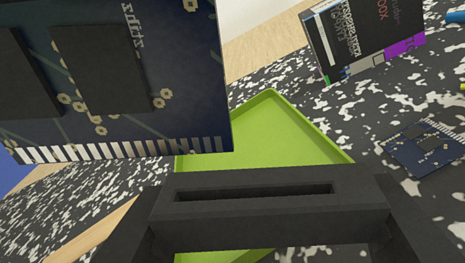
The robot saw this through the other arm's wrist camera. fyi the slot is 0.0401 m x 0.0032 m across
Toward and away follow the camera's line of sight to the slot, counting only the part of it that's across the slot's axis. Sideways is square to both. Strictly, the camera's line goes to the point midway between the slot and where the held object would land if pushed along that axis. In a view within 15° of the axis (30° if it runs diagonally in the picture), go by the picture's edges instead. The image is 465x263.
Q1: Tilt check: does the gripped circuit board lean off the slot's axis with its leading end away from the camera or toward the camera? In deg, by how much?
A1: Toward, 1 degree
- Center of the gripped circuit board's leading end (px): (131, 156)
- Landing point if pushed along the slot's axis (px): (159, 213)
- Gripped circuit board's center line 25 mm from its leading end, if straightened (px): (57, 9)
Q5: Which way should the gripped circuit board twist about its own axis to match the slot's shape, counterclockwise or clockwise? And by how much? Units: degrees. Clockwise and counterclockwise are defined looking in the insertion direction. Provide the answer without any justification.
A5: Clockwise, 2 degrees
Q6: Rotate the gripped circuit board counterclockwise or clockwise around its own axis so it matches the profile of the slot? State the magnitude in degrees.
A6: Clockwise, 2 degrees
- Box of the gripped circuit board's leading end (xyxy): [20, 147, 234, 165]
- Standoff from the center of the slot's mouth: 17.9 mm
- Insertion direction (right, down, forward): [0.04, 0.83, 0.56]
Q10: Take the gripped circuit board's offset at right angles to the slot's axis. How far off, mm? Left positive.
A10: 22.1 mm
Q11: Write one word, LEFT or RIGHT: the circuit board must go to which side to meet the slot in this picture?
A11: RIGHT
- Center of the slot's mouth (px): (254, 191)
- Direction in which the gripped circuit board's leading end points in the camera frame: [0.02, 0.85, 0.53]
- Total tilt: 2 degrees
